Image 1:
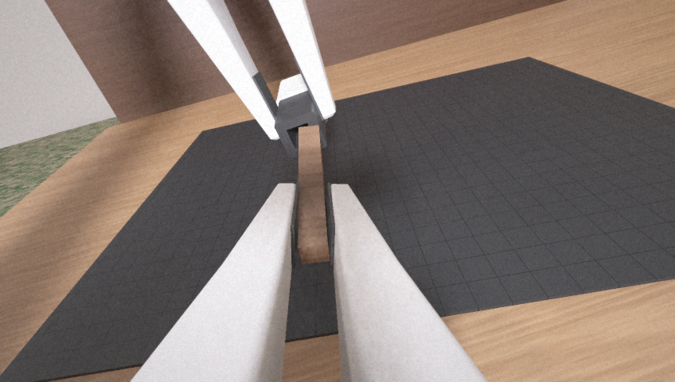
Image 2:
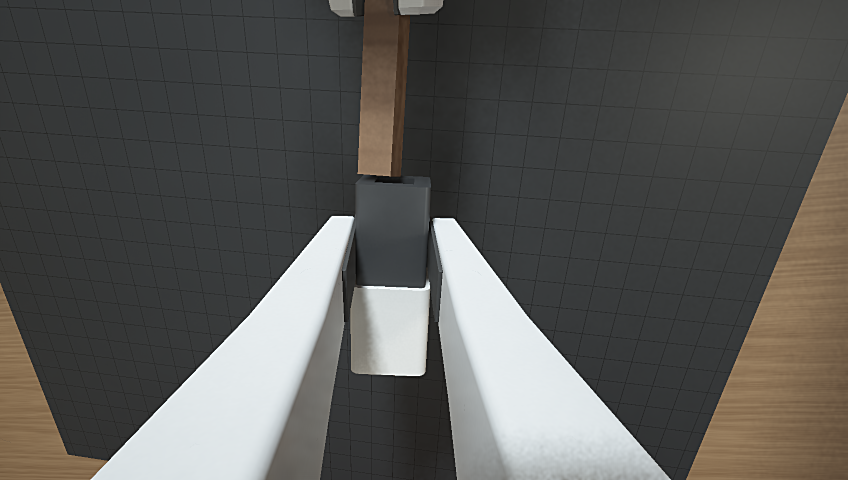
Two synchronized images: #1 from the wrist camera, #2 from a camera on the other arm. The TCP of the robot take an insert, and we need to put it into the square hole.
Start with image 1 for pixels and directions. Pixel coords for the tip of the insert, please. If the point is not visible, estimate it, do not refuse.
x=309, y=134
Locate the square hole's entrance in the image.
x=301, y=136
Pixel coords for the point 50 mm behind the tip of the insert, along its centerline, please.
x=312, y=204
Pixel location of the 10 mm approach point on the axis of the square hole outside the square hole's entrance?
x=300, y=145
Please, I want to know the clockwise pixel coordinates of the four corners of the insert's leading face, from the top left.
x=298, y=127, x=318, y=125, x=320, y=141, x=301, y=143
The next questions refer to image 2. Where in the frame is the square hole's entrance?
x=395, y=180
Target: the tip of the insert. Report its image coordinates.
x=379, y=175
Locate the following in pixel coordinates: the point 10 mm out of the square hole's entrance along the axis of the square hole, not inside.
x=396, y=147
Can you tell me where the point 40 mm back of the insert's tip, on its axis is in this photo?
x=386, y=38
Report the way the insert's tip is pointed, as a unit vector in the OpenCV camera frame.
[-0.07, 0.98, 0.17]
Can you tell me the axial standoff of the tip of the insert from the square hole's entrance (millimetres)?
1 mm
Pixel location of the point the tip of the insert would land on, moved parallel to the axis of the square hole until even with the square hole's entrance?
x=379, y=179
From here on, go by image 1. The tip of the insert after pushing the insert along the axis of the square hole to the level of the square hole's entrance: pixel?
x=310, y=133
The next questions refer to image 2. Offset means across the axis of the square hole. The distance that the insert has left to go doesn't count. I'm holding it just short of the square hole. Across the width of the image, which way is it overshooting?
To the left.
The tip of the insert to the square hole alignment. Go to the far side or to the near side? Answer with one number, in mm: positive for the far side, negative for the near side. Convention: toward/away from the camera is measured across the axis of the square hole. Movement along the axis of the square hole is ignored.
-1
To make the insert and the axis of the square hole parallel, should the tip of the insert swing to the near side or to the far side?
far side
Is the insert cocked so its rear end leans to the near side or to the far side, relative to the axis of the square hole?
far side
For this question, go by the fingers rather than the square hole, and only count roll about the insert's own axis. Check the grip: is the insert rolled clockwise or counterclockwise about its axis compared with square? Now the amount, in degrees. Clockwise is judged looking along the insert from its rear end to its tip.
counterclockwise, 7 degrees
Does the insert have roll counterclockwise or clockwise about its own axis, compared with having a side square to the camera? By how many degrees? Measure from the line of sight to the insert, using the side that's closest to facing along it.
clockwise, 20 degrees
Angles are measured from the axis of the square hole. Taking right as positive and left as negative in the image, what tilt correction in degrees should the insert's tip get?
2°
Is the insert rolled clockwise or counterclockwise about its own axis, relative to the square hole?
clockwise
